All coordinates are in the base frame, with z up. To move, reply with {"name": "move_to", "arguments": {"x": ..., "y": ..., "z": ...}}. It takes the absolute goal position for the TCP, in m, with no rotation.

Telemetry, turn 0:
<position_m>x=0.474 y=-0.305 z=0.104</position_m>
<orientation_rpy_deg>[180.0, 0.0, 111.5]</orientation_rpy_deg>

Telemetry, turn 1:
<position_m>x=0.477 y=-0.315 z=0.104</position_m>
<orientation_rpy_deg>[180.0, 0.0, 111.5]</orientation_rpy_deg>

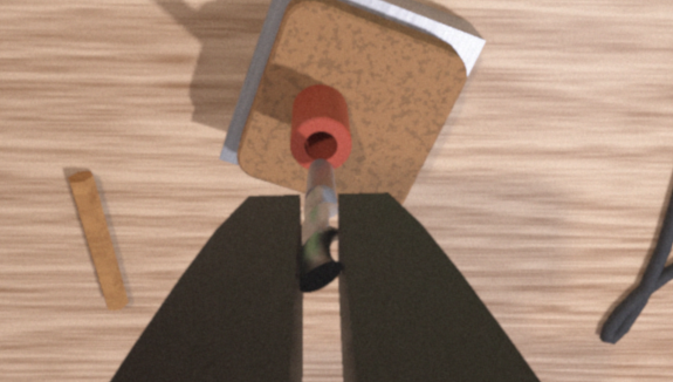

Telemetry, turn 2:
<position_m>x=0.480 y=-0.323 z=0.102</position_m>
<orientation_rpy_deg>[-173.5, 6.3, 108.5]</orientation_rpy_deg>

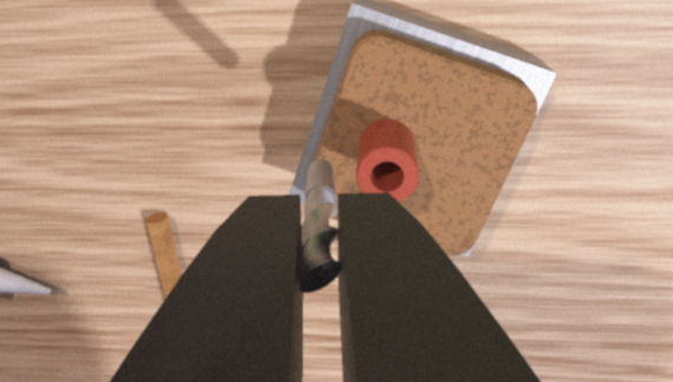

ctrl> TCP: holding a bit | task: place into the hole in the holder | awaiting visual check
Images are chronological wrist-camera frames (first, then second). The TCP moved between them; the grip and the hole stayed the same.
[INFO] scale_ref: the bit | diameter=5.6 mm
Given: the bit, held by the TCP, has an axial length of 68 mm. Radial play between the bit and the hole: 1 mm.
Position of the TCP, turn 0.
x=0.474 y=-0.305 z=0.104

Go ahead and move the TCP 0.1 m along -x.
{"name": "move_to", "arguments": {"x": 0.380, "y": -0.323, "z": 0.102}}
